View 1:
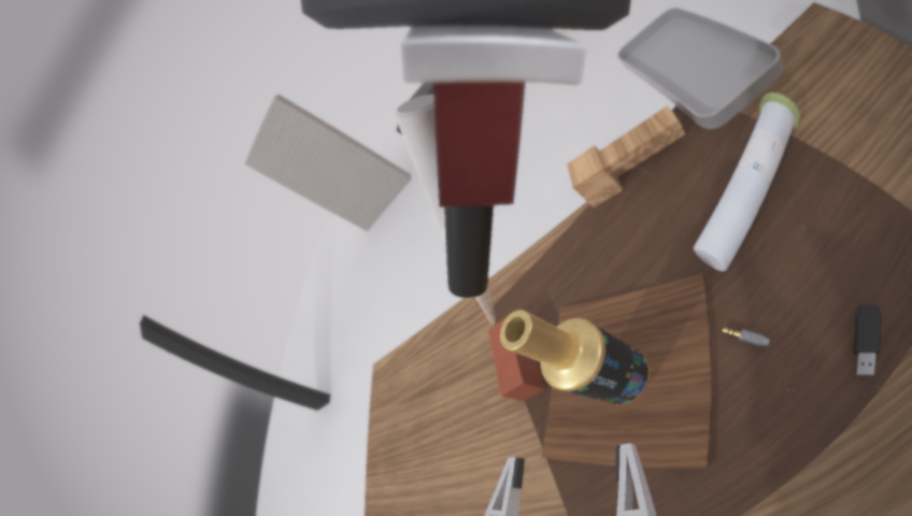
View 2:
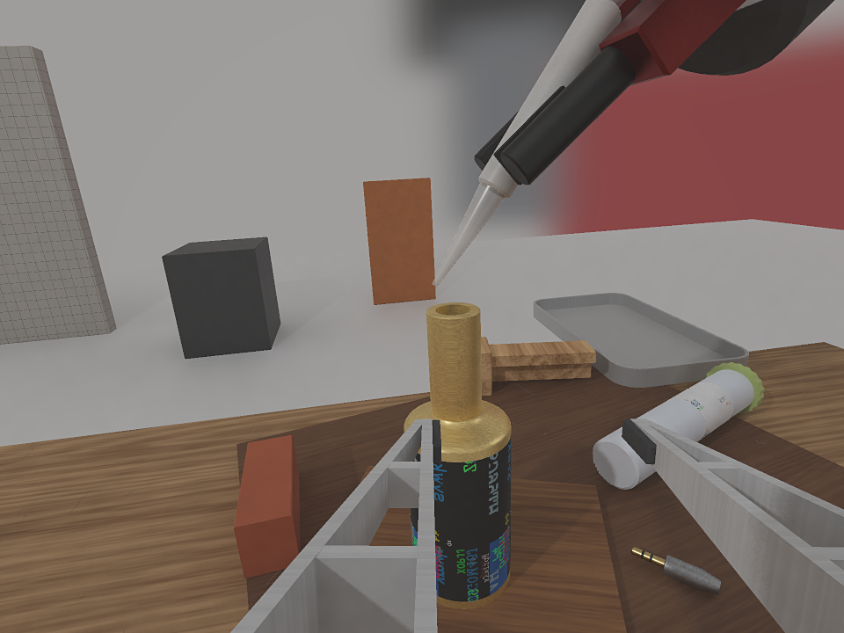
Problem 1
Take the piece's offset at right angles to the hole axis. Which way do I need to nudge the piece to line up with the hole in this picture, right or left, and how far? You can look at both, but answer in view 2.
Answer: Right, 6.5 mm
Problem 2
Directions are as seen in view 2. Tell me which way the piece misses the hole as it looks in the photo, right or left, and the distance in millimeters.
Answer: Left, 6.5 millimeters
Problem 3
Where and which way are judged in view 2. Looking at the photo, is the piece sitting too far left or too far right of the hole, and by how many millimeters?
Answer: Too far left, 6.5 mm
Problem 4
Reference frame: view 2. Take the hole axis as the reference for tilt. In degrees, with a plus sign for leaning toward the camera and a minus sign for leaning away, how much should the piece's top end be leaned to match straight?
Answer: +8.1°
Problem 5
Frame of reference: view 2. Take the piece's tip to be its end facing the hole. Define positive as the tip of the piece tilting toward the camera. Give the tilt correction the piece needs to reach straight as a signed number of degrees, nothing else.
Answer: -8.1
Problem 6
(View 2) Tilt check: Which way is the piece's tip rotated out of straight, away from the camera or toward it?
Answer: The tip is rotated 8.1° toward the camera.
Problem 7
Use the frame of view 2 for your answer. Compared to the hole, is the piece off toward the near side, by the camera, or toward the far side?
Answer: Toward the far side, 3.3 mm.
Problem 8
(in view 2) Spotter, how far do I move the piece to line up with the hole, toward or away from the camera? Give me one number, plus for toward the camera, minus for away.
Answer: +3.3 mm
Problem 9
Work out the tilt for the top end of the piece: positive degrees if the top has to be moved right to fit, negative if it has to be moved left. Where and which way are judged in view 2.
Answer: -33.9°
